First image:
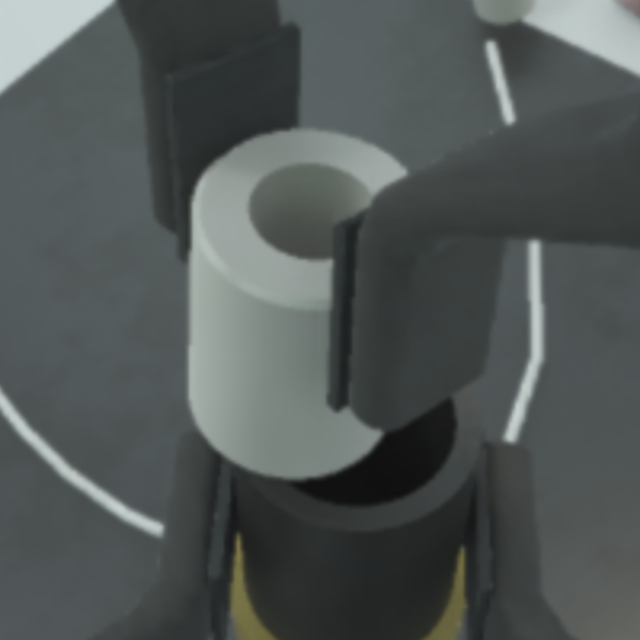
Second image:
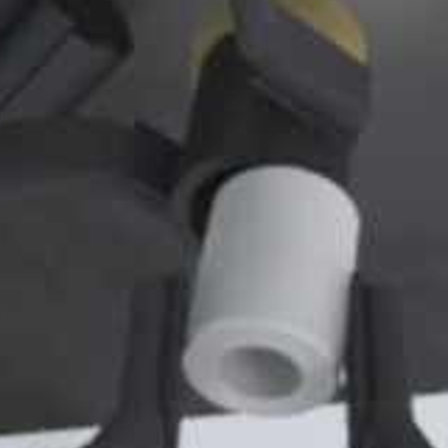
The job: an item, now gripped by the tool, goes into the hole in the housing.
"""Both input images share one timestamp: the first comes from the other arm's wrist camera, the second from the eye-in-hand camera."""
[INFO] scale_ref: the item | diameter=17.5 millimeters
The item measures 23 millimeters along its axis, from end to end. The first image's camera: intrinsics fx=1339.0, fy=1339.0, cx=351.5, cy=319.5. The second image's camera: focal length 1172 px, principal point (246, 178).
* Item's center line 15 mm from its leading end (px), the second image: (268, 316)
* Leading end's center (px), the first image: (291, 389)
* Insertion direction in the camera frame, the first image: [-0.03, 0.61, 0.79]
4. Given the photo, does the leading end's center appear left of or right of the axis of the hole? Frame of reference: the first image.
Left
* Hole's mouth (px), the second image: (258, 219)
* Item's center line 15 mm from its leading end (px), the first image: (305, 279)
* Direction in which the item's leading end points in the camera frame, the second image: [0.14, -0.70, 0.70]
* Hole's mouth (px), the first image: (356, 418)
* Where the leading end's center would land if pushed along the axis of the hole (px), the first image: (291, 418)
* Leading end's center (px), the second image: (285, 219)
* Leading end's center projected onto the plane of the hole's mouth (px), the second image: (287, 194)
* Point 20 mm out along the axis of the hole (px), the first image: (364, 275)
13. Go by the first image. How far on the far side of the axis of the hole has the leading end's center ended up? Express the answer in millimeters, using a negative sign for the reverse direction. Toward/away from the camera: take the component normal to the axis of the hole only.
-0.1
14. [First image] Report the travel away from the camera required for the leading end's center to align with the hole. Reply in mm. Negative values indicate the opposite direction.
0.1
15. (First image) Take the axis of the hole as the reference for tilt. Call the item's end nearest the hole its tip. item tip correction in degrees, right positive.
5
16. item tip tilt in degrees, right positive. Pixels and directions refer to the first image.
-5
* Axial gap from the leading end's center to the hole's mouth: 4.4 mm
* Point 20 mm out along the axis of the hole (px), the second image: (242, 339)
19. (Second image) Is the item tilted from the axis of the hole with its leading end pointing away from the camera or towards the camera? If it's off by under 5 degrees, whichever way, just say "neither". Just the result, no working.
neither
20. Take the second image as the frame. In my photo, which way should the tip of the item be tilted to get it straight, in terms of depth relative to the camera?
Away from the camera
